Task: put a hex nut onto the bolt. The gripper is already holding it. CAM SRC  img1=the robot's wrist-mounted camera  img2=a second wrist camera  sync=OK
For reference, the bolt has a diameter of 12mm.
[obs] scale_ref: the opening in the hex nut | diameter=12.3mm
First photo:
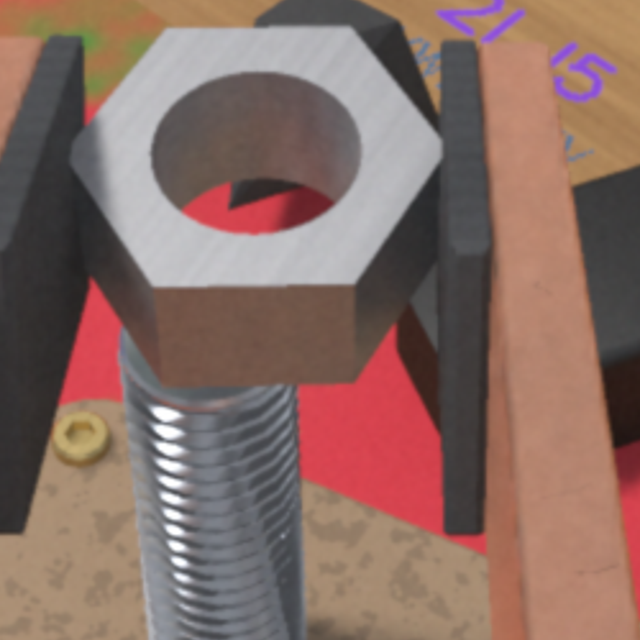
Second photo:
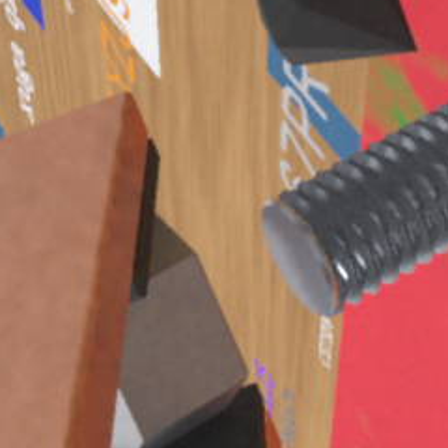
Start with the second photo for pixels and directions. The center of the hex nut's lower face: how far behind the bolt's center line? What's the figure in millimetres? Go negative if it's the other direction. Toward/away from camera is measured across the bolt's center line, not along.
-4.8

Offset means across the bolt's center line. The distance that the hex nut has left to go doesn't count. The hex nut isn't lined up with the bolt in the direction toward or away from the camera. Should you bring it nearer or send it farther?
Farther

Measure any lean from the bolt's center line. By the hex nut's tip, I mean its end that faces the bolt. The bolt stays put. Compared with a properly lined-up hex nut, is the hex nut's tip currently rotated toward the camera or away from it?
The tip is rotated 3° away from the camera.

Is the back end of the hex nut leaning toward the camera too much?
Yes

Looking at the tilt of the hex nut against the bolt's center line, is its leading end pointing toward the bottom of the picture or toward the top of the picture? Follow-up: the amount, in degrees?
up, 1 degree
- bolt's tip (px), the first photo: (207, 333)
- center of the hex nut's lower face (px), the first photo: (261, 256)
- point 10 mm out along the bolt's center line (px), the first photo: (200, 234)
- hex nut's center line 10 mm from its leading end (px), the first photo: (256, 152)
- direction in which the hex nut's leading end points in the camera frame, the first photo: [-0.04, 0.67, 0.74]
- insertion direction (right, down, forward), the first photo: [-0.04, 0.71, 0.71]
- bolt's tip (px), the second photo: (295, 261)
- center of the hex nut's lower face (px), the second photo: (174, 295)
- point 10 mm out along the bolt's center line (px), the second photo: (198, 315)
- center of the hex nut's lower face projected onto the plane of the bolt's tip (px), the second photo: (297, 227)
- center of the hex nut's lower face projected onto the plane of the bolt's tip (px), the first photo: (266, 377)

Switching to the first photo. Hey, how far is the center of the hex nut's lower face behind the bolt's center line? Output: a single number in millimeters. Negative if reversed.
-3.9

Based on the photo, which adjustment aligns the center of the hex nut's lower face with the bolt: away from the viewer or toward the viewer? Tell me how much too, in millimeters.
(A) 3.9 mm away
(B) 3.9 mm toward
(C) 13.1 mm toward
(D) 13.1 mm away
A
